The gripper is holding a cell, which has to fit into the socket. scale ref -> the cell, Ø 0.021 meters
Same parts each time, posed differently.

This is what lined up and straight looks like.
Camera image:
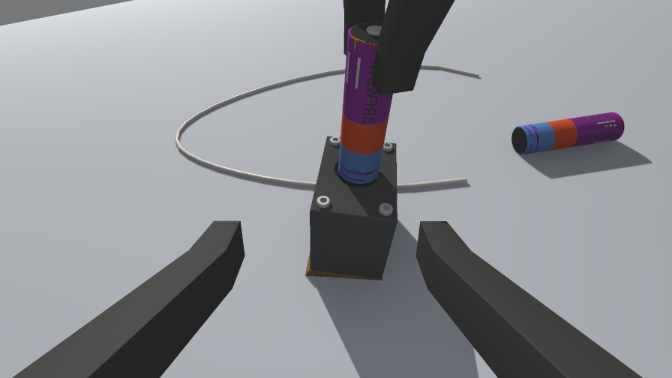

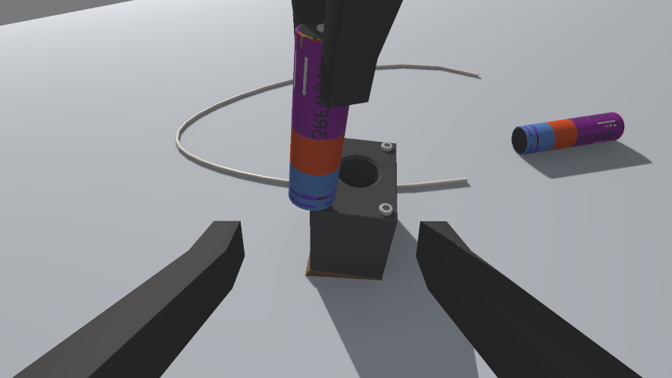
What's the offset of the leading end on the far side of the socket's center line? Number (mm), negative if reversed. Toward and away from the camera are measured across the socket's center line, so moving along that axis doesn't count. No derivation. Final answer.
-27.1
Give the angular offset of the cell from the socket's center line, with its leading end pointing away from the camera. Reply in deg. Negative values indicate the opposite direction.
-6
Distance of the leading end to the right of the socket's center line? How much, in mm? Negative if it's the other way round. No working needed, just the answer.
-21.5
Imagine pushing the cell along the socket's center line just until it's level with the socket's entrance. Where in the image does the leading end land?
(311, 206)

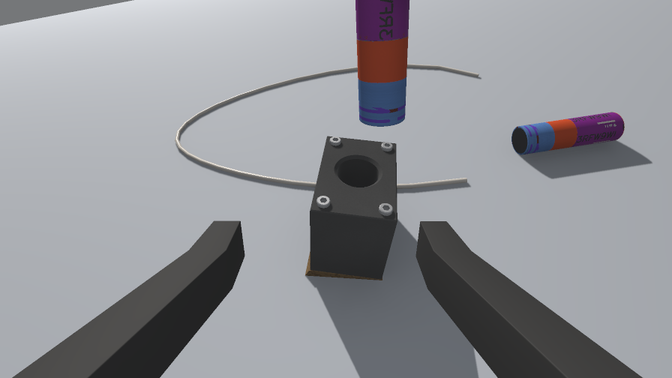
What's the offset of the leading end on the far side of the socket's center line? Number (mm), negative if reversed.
3.9
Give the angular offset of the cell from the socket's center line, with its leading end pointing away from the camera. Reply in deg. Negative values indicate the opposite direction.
-12
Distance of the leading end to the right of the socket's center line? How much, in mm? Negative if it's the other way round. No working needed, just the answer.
7.7
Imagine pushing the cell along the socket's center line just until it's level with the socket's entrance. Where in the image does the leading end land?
(373, 167)
